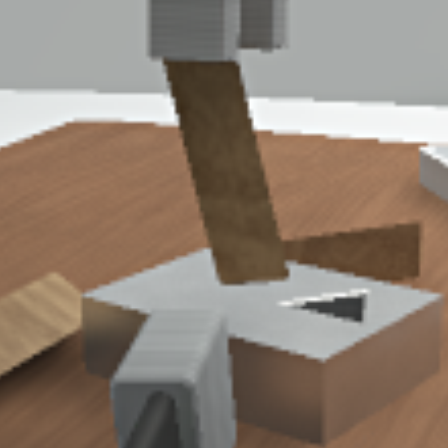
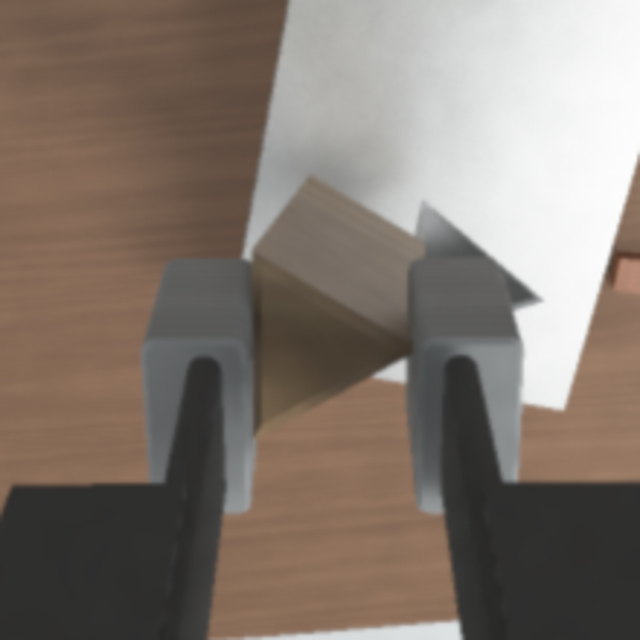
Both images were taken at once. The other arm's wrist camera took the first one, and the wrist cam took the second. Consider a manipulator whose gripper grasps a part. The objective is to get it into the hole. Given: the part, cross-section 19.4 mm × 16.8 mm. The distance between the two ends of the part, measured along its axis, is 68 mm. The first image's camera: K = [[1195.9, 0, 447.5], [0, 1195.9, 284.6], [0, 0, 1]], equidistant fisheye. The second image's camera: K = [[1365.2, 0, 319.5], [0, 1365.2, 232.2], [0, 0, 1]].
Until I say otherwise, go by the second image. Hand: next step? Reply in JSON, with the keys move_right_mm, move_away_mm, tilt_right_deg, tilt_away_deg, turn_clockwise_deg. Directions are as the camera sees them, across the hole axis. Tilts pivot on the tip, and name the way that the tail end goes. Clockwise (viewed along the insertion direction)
{"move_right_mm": 14.7, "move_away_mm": 14.2, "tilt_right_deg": 2, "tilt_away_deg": 14, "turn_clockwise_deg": 11}
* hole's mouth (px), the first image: (336, 304)
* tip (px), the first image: (265, 276)
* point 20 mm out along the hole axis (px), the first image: (337, 228)
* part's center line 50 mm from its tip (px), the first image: (216, 76)
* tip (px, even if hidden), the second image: (348, 239)
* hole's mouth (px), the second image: (451, 284)
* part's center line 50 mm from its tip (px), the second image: (321, 311)
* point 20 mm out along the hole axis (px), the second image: (463, 341)
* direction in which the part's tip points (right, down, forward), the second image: [0.08, -0.15, 0.98]
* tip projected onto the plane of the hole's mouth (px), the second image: (347, 213)
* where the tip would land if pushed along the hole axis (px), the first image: (265, 317)
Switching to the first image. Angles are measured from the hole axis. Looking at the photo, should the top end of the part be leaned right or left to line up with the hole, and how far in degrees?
Right, 14°
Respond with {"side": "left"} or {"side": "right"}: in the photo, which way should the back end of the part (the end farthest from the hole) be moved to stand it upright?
{"side": "right"}
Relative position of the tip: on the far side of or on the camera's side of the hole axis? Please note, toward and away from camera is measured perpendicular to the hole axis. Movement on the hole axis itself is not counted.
camera's side
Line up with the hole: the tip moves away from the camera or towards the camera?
away
